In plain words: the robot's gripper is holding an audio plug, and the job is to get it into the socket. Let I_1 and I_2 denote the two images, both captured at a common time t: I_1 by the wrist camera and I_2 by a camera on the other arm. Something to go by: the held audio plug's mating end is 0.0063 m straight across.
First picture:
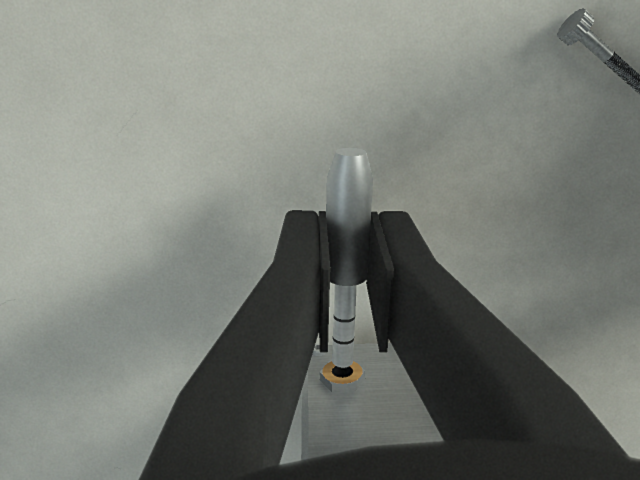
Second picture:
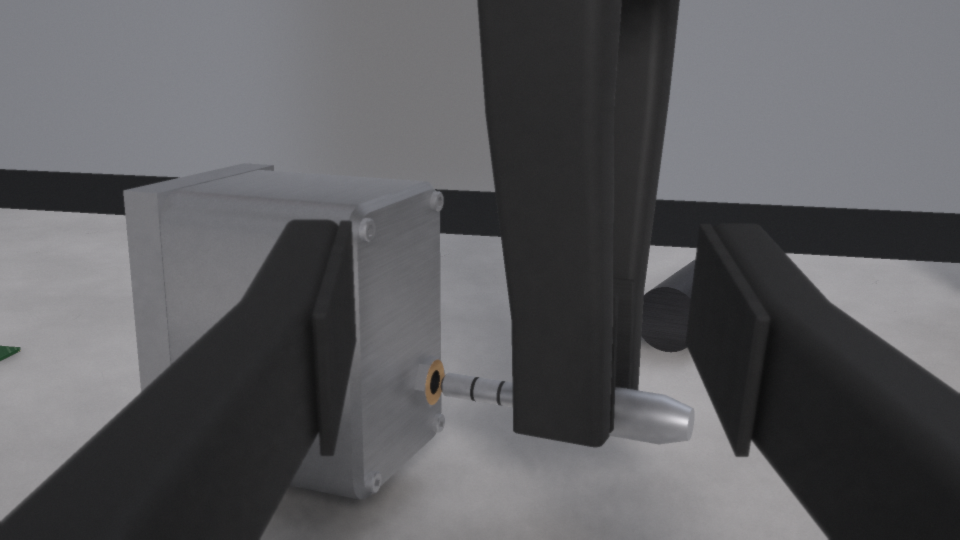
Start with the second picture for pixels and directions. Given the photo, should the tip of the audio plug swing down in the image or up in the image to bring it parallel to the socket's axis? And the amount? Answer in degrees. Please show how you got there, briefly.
Tip at (444, 383)
50 mm back along its center line: (626, 413)
If it were straight, that would be at (628, 411)
The difference has a component of 2.7 px down in the image
At about 4.07 px/mm, that's 2.7 / 4.07 = 0.7 mm
Its tail end leans asin(0.7 / 50) = 1° that way, so its tip points up in the image
Answer: Down, 1°
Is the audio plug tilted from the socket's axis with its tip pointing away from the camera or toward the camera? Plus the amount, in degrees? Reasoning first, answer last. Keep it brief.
If it were straight, the audio plug would be seen about 68° from end-on
It's seen about 65° from end-on
Its tail end leans 68 - 65 = 3° toward the camera, so its tip points away from the camera
Answer: Away, 3°
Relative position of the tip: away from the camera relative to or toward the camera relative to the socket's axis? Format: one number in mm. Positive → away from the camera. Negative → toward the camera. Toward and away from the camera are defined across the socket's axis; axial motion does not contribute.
0.0
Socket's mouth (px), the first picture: (342, 371)
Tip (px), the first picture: (342, 363)
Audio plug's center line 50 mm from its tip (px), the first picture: (348, 209)
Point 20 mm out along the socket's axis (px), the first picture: (341, 314)
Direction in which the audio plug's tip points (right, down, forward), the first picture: [-0.02, 0.91, 0.41]
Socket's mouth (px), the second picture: (434, 382)
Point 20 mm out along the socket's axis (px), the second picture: (505, 392)
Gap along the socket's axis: 2.8 mm
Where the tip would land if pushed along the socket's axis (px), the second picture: (434, 382)
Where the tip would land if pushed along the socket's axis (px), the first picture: (342, 371)
